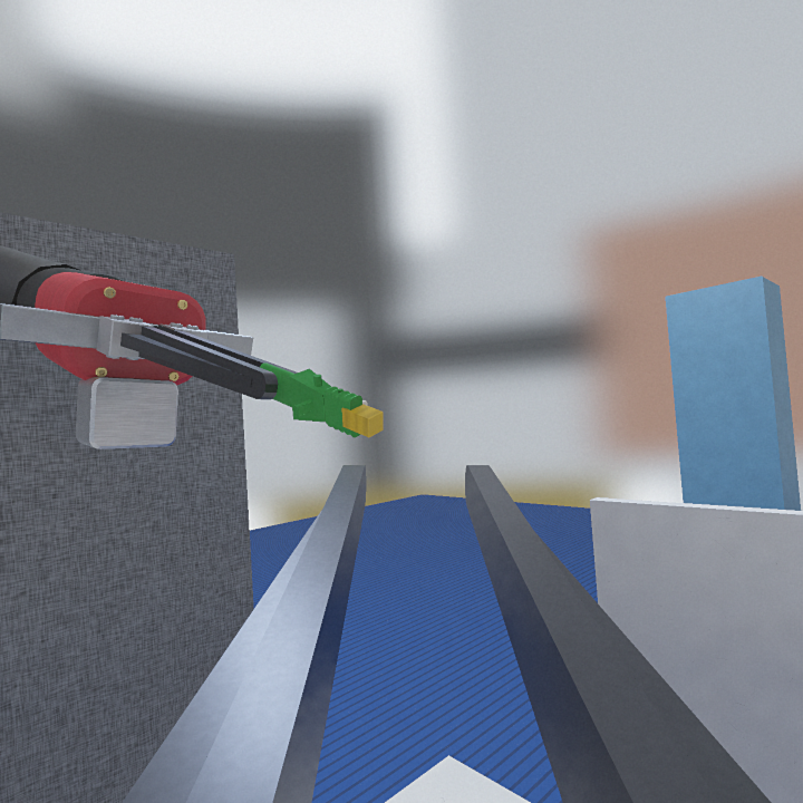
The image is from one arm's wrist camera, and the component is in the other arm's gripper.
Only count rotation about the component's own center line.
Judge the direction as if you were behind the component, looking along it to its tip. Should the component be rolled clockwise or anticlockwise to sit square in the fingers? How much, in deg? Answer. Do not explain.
20° anticlockwise

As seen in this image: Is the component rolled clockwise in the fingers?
No

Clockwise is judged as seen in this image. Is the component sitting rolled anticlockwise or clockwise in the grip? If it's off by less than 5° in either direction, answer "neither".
Anticlockwise

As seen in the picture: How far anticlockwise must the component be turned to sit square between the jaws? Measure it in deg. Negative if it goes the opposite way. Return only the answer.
-20
